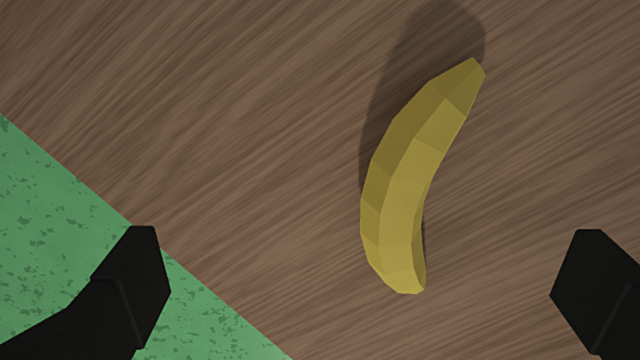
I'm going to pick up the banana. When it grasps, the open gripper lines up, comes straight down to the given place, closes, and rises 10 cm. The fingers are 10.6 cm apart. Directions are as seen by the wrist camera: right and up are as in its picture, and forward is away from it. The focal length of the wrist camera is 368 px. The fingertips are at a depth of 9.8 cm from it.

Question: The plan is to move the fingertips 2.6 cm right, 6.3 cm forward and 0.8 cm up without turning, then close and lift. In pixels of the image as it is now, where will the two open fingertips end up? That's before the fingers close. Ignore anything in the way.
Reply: (282, 211) and (524, 213)

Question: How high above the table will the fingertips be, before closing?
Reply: 2.1 cm

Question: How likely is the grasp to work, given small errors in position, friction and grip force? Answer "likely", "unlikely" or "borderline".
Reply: borderline

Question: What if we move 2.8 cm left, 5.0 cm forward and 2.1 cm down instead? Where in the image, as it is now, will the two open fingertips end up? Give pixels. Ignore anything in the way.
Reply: (146, 285) and (409, 287)

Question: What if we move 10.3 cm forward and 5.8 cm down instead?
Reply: (243, 324) and (436, 326)

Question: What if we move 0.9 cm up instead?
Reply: (164, 226) and (560, 229)

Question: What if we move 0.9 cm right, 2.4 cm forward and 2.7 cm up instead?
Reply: (223, 164) and (541, 166)

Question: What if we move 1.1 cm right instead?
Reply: (206, 259) and (603, 262)
